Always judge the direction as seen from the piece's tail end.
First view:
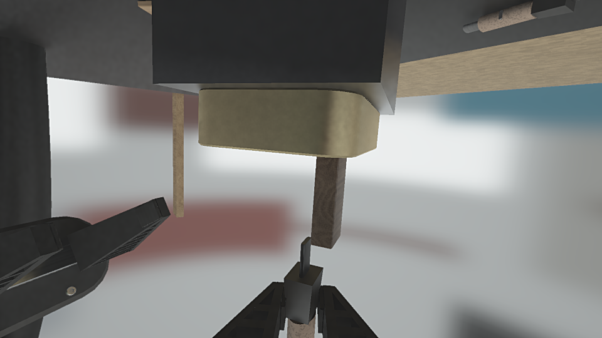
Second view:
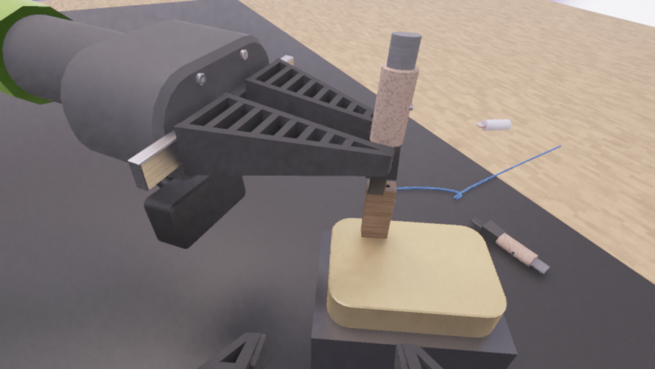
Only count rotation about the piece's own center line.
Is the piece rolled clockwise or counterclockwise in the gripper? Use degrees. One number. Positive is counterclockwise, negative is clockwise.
19.0
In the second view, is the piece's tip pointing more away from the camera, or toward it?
away
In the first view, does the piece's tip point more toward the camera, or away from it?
toward
